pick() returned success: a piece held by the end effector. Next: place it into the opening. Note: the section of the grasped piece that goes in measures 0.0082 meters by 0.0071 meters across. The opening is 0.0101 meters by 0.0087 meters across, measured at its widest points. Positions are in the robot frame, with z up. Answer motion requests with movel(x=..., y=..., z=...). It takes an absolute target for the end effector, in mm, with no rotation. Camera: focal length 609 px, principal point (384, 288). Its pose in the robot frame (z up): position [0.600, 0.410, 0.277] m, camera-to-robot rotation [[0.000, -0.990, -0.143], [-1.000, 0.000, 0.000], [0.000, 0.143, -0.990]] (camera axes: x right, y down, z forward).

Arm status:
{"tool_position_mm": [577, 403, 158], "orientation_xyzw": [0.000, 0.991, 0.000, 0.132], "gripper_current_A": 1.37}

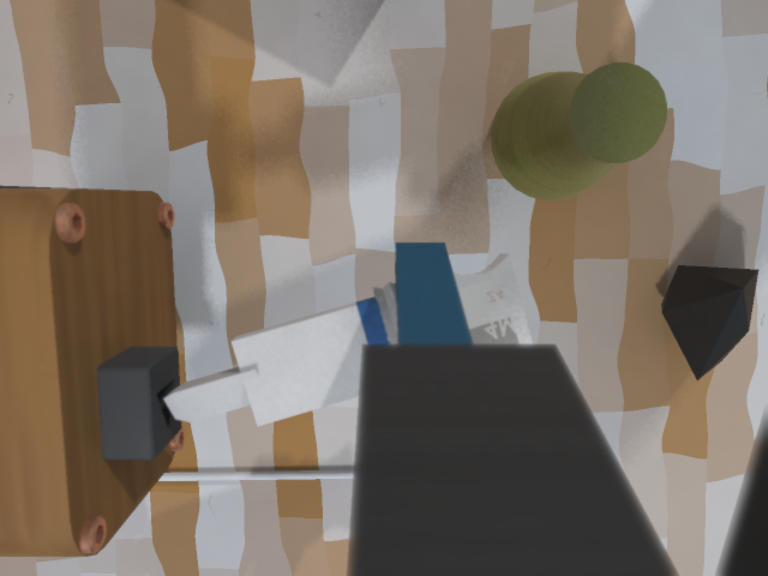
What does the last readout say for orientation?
[0.000, 0.991, 0.000, 0.132]
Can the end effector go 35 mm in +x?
movel(x=612, y=403, z=158)
